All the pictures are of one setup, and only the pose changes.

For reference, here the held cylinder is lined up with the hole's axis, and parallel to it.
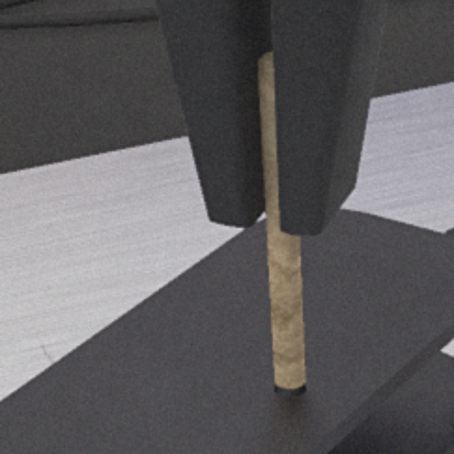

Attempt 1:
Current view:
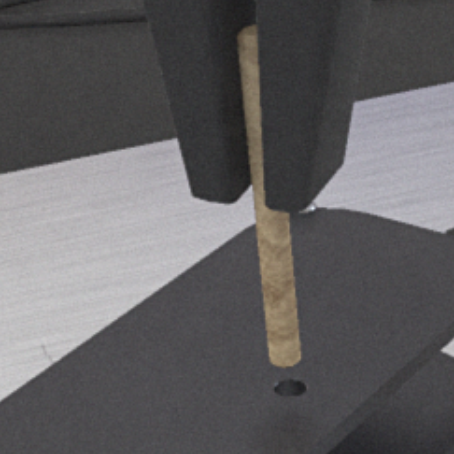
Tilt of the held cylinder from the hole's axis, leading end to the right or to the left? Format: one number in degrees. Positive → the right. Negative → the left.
2
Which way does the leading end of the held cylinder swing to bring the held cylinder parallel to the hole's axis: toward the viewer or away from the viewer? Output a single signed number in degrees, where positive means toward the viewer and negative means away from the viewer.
2
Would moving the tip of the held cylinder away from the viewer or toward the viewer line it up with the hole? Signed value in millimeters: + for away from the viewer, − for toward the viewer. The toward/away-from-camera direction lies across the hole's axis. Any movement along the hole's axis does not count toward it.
1.3

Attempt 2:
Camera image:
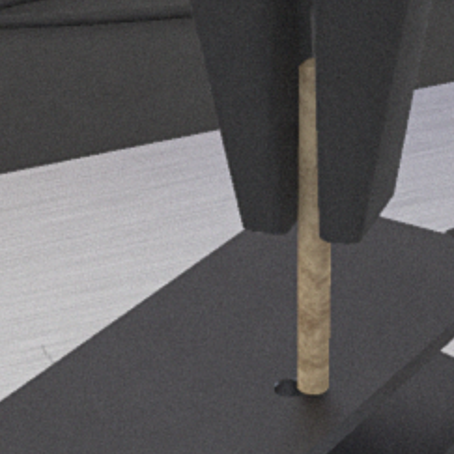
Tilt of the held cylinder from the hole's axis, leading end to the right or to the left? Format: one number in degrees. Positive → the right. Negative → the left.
-2
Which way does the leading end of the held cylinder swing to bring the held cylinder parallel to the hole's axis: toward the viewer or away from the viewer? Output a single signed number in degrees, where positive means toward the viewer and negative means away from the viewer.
1
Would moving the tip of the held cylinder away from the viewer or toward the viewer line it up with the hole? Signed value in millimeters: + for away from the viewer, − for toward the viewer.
1.0

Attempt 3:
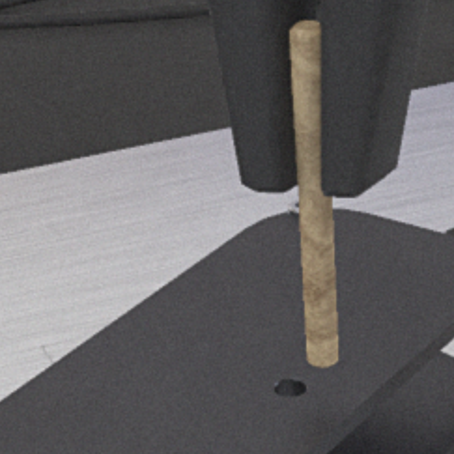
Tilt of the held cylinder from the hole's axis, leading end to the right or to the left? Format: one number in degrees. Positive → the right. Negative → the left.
1
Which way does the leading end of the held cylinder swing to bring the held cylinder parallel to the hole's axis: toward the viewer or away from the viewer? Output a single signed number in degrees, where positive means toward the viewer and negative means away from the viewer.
1
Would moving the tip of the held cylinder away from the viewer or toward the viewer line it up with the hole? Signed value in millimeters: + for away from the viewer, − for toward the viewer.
1.8

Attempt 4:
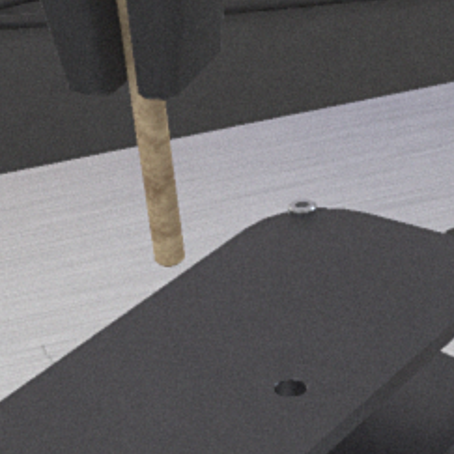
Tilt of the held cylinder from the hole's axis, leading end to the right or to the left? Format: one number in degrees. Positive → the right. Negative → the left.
2
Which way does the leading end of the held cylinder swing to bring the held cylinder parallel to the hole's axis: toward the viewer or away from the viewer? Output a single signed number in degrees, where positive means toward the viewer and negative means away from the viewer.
1
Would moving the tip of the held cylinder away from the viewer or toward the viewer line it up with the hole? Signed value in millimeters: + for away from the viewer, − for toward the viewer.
-5.1

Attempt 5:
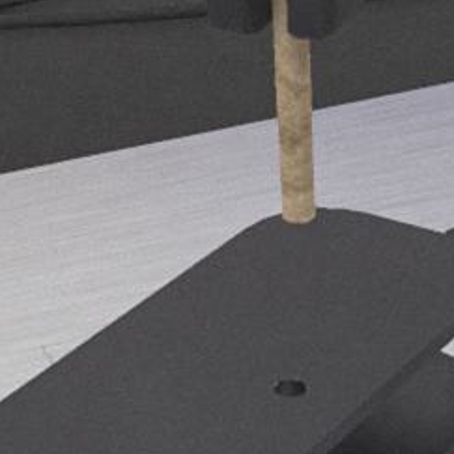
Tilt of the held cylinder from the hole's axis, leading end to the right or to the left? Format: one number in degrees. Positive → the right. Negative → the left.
0
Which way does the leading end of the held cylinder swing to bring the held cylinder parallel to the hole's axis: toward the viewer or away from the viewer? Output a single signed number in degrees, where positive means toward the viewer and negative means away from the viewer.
0
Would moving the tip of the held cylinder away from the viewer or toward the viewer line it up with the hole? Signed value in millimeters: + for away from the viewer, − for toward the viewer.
0.9

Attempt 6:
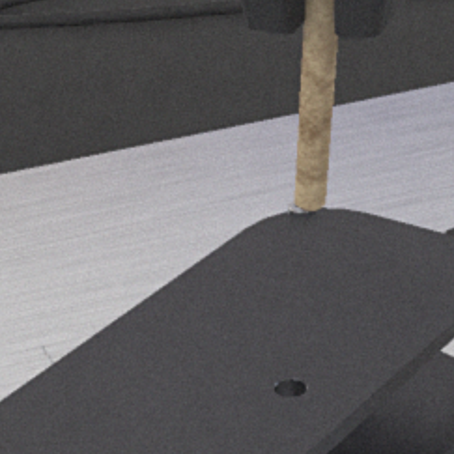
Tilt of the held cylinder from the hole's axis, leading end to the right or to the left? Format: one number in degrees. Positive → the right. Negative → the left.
-5
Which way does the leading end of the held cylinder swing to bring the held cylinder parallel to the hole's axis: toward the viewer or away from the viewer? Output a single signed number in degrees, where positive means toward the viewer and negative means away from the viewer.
4
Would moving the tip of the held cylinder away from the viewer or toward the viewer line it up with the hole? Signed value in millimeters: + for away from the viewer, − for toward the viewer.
-7.2

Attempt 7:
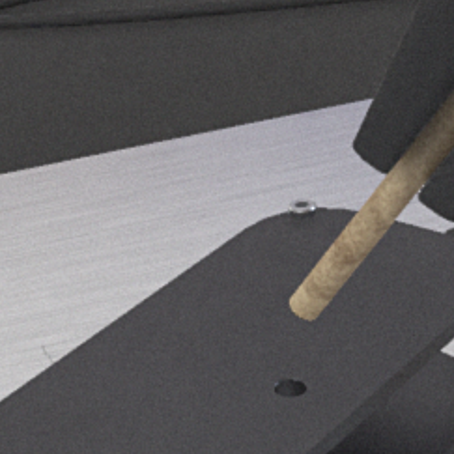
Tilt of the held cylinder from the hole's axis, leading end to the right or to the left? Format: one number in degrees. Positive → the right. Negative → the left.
-31
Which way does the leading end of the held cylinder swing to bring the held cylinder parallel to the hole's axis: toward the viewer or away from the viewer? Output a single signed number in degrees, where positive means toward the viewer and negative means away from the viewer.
13
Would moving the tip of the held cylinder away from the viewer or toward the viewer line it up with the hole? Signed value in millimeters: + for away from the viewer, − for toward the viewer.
3.8
